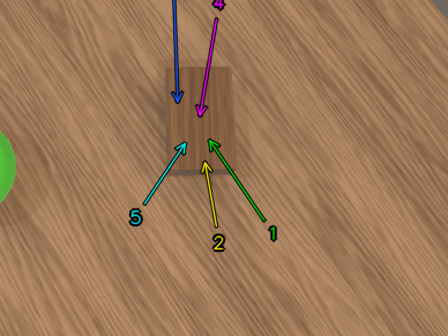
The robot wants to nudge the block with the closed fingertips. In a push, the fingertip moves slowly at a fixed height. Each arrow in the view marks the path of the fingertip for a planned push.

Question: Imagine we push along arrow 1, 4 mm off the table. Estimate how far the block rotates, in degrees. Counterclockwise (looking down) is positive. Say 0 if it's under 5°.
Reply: 0
